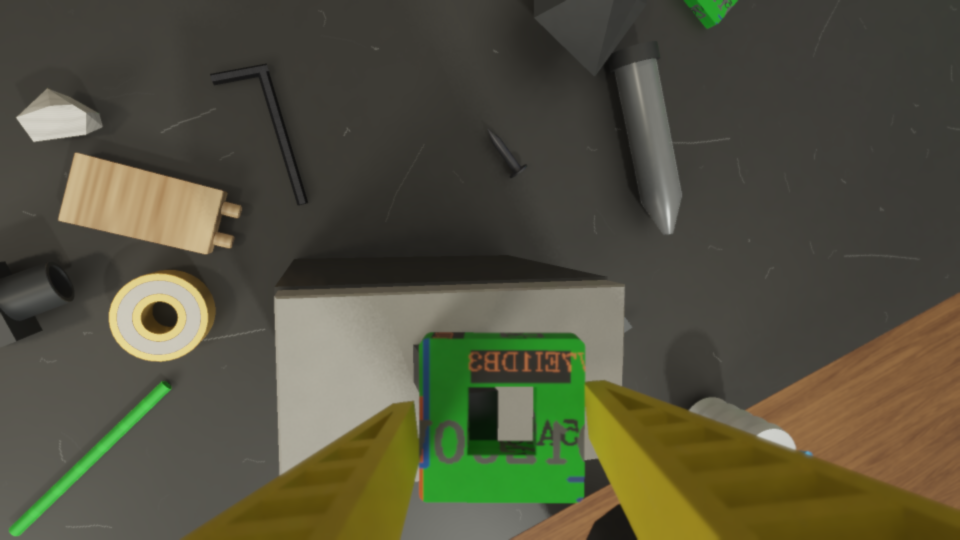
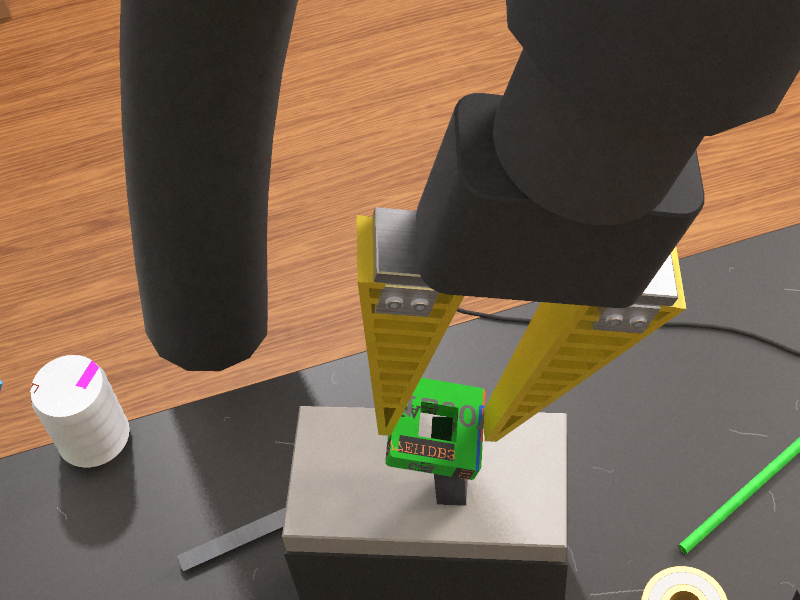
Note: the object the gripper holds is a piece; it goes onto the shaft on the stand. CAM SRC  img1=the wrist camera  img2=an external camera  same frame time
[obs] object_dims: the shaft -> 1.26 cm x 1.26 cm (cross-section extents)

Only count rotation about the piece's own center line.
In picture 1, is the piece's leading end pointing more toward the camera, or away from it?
away

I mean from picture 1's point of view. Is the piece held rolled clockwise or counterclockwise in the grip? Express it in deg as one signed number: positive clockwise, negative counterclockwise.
7
